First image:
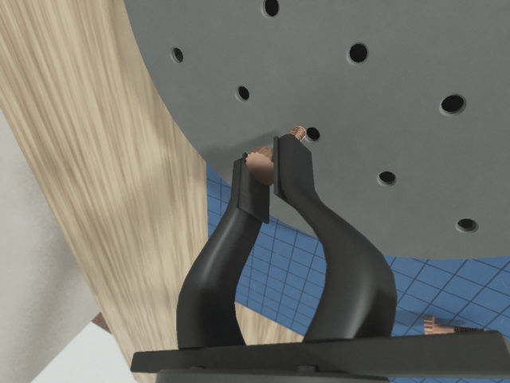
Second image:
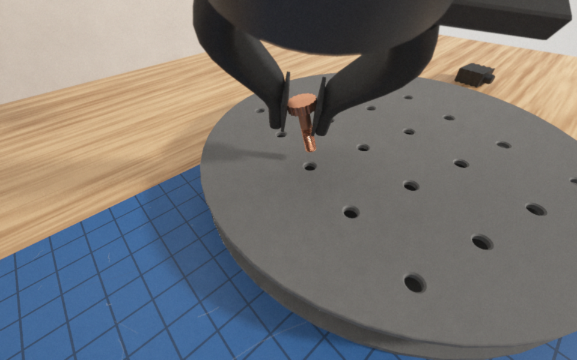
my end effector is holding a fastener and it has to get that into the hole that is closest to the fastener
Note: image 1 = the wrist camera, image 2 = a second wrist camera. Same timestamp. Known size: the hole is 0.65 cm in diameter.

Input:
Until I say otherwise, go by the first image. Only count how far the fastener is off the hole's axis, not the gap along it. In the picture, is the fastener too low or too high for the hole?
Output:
It's too high in the picture.

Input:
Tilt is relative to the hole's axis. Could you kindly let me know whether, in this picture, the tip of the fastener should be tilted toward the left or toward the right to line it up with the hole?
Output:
The tip should be tilted toward the left.

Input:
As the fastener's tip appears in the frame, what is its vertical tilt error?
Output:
Tip tilted up

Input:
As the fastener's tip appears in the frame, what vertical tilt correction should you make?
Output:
Tip tilted down

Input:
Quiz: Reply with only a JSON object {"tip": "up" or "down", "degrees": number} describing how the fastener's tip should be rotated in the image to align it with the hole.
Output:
{"tip": "down", "degrees": 7}

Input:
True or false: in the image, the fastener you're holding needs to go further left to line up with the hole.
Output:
False

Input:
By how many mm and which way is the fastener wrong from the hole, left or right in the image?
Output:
3.0 mm left
